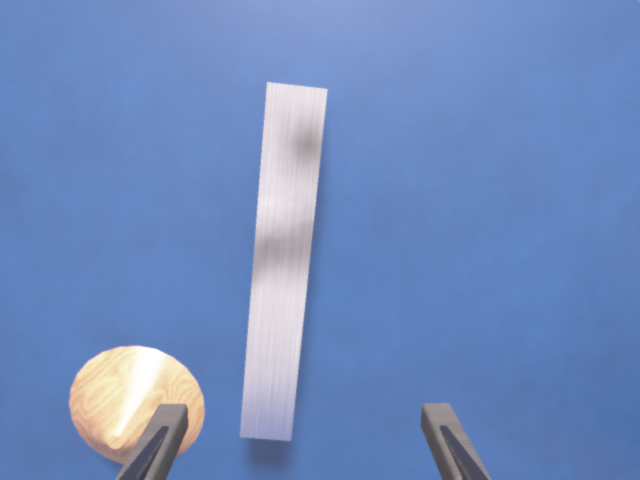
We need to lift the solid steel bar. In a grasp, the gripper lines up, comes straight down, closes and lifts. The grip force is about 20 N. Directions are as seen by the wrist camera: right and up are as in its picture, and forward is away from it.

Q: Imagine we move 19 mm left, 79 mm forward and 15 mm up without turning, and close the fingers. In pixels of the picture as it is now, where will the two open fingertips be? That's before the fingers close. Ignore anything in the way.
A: [198, 325] and [350, 326]

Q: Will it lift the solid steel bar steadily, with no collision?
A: No.

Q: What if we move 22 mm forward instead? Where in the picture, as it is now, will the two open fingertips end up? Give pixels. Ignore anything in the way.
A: [205, 393] and [408, 393]

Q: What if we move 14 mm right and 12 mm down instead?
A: [230, 451] and [462, 450]

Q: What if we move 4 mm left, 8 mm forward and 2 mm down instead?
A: [182, 413] and [403, 412]

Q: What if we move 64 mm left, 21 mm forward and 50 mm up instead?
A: [38, 264] and [243, 266]
